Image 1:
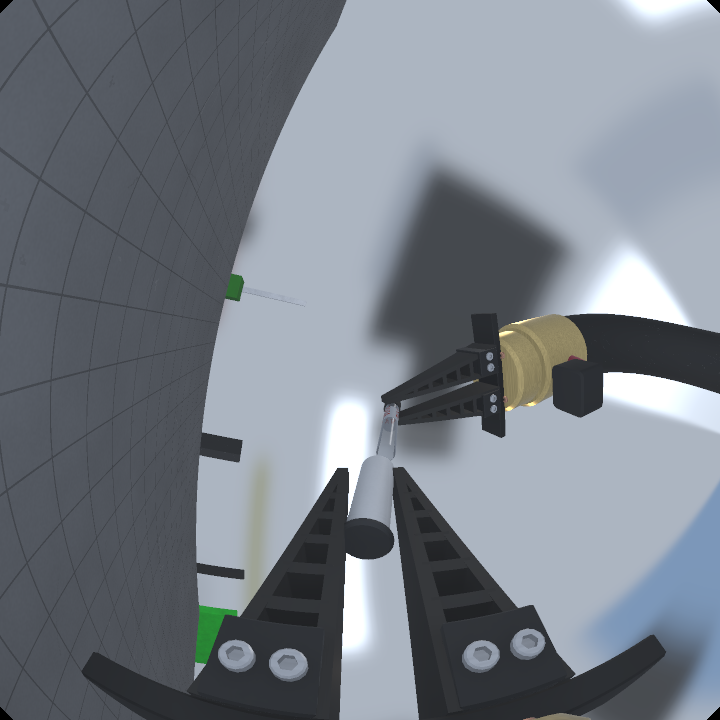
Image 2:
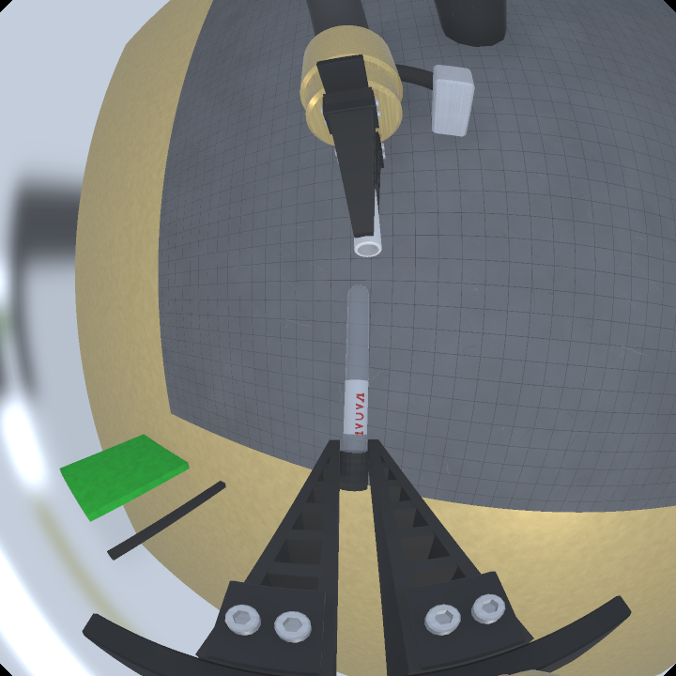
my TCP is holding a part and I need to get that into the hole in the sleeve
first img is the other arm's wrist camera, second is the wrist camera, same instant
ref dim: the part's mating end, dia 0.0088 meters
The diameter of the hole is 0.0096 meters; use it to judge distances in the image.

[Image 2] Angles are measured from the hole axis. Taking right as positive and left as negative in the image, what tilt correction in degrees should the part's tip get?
-2°
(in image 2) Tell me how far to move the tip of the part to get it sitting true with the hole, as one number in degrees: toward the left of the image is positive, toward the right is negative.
2°
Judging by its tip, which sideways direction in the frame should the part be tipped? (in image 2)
Left
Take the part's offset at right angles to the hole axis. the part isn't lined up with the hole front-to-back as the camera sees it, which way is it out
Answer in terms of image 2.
forward, toward the camera
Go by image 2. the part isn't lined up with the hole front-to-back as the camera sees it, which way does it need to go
back, away from the camera
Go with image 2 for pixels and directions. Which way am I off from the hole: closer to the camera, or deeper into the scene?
Closer to the camera.
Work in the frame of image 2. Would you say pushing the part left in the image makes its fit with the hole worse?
Yes
